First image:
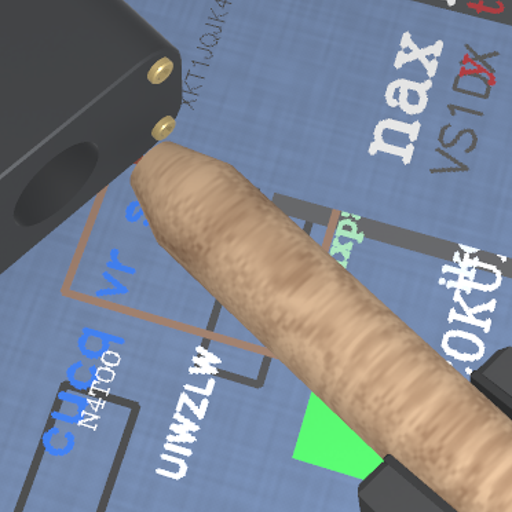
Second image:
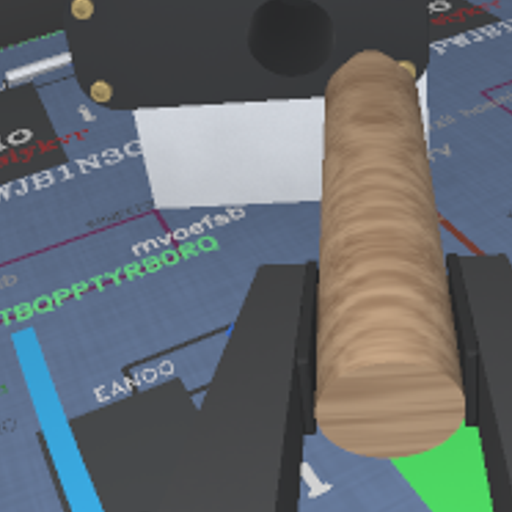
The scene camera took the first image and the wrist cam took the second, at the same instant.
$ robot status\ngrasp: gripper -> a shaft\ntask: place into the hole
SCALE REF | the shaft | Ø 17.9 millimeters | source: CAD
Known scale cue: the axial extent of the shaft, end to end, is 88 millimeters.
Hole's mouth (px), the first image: (56, 184)
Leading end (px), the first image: (151, 163)
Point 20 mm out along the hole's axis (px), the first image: (139, 267)
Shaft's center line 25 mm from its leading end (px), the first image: (256, 261)
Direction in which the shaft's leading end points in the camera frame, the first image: [-0.69, -0.64, 0.34]
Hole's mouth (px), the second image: (290, 37)
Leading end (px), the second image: (370, 72)
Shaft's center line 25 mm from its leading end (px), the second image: (374, 137)
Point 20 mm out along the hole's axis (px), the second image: (284, 84)
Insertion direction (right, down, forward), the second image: [-0.04, -0.50, 0.86]
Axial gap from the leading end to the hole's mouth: 5.2 mm
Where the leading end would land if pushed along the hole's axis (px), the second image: (370, 60)
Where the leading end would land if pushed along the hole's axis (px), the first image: (130, 143)

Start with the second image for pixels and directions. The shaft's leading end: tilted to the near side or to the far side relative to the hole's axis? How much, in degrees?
Far side, 1°

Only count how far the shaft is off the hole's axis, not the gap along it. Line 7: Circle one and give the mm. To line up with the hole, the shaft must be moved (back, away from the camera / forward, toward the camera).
Forward, toward the camera, 4.5 mm

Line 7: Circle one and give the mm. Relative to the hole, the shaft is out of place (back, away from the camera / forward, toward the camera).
Back, away from the camera, 4.5 mm
